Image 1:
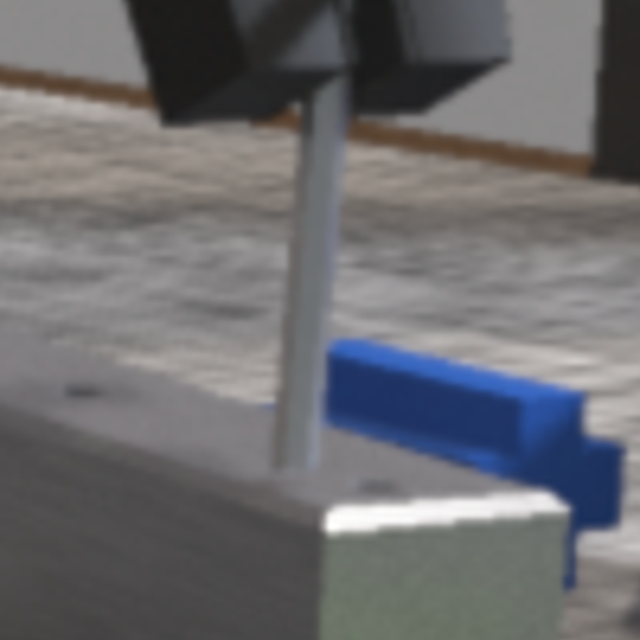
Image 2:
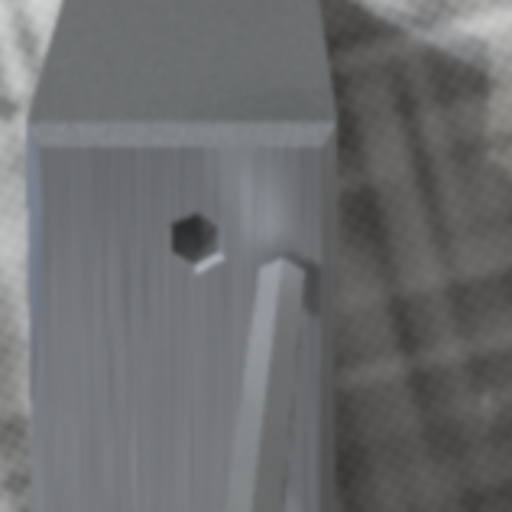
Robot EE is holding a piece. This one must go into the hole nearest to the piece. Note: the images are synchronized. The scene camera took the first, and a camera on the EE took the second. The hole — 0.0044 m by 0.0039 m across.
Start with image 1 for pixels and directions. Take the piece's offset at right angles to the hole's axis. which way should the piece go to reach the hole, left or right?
right
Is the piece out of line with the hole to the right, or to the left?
left
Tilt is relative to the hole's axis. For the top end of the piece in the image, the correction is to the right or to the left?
left
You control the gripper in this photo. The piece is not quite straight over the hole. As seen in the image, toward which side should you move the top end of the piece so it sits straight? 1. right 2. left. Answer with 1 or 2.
2
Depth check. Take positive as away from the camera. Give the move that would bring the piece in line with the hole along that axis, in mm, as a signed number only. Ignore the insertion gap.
+2
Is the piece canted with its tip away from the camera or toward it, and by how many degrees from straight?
Tip toward the camera, 8°
